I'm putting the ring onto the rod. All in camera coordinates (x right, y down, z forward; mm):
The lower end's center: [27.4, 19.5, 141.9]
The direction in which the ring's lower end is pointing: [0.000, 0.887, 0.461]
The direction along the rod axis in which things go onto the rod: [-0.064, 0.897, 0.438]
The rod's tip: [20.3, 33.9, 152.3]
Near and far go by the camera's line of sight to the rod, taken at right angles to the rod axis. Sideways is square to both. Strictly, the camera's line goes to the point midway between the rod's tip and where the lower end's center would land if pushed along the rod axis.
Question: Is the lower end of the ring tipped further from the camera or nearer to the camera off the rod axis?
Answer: Further
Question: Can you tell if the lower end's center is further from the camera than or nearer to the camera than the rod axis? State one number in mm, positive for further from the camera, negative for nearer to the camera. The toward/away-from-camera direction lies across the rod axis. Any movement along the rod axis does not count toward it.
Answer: -2
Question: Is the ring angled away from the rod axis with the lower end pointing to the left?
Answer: No
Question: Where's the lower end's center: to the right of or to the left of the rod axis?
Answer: Right
